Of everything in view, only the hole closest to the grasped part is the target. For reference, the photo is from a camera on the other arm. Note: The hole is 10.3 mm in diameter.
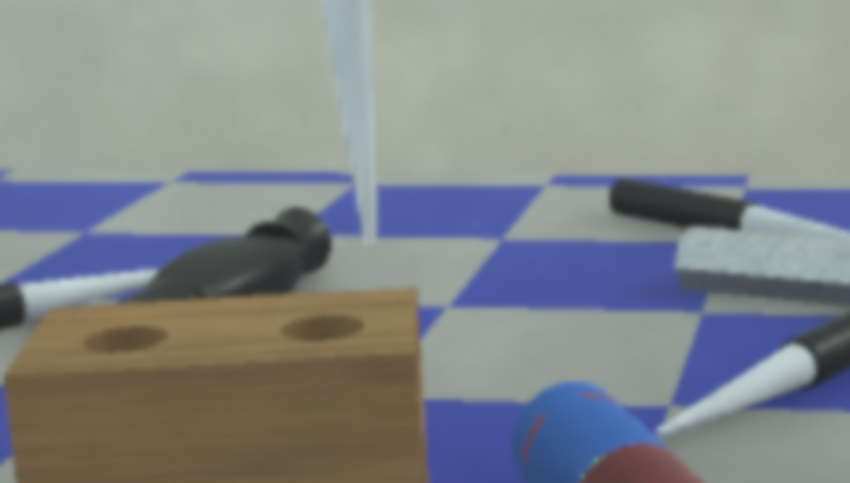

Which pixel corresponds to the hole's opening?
[323, 327]
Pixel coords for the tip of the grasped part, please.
[370, 243]
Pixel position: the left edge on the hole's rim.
[281, 330]
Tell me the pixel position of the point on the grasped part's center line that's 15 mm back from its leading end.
[358, 125]
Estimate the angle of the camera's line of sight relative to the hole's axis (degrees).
72
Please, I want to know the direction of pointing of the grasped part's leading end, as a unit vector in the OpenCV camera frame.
[0.07, 0.98, 0.19]
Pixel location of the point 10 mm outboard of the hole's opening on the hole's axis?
[317, 250]
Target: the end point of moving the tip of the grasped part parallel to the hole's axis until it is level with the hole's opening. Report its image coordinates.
[375, 318]
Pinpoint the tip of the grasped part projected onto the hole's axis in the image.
[317, 251]
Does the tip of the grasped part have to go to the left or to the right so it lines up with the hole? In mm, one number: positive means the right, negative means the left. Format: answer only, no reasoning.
-6.6
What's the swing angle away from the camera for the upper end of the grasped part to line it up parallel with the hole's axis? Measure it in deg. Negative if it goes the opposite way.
-3
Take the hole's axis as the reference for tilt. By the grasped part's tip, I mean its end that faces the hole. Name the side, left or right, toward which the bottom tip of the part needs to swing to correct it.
left
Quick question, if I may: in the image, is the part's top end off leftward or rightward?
It is off 2° leftward.
